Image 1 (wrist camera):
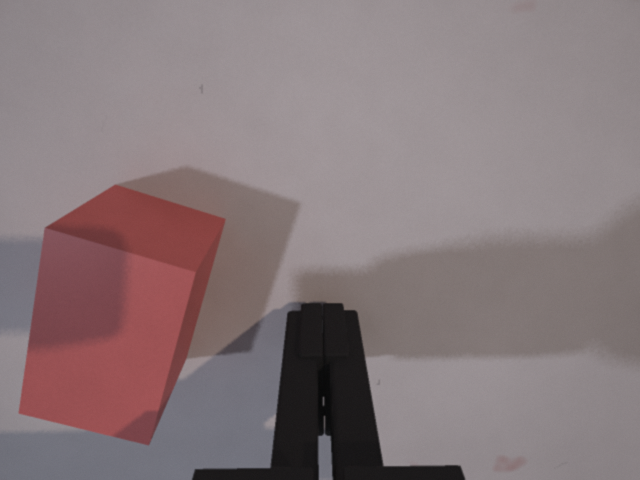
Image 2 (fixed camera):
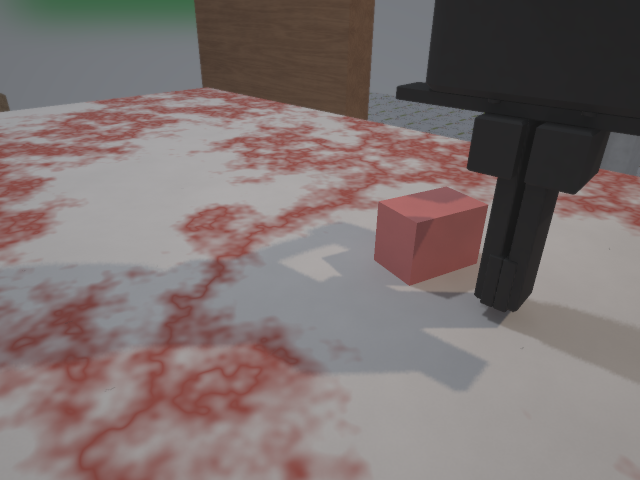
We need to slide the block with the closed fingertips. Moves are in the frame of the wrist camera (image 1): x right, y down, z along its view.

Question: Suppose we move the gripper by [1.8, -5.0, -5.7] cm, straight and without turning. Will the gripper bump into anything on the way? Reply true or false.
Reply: false

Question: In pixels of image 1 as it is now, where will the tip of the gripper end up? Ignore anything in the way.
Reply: [426, 124]

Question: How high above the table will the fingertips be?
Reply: 4.3 cm
